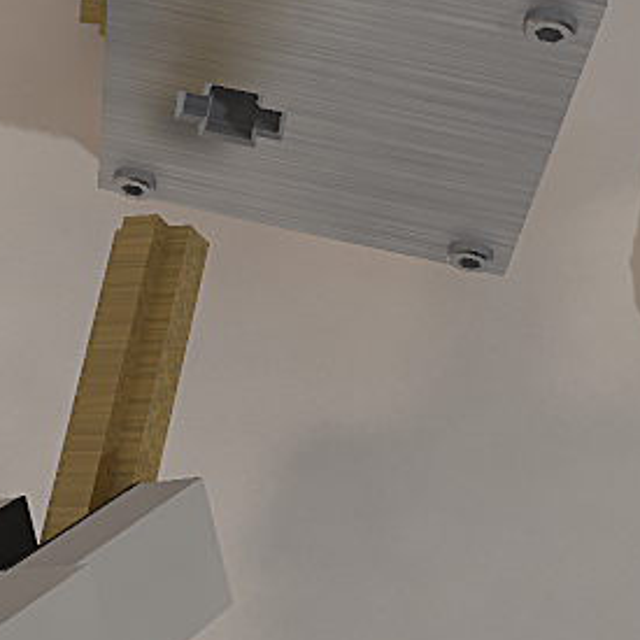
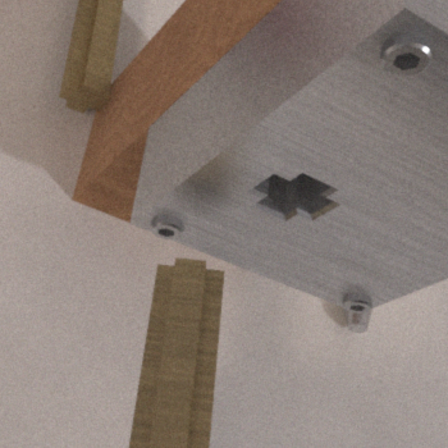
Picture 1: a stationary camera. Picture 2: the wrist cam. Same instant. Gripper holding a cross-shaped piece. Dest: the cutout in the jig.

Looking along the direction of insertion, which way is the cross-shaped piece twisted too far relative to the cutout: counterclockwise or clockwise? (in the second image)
counterclockwise
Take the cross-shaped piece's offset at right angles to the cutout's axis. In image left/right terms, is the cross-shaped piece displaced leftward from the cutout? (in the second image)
Yes
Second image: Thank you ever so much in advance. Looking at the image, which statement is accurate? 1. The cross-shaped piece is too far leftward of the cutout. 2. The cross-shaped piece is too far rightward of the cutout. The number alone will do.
1
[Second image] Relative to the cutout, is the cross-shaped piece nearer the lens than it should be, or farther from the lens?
Farther
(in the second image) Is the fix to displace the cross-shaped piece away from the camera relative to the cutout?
No
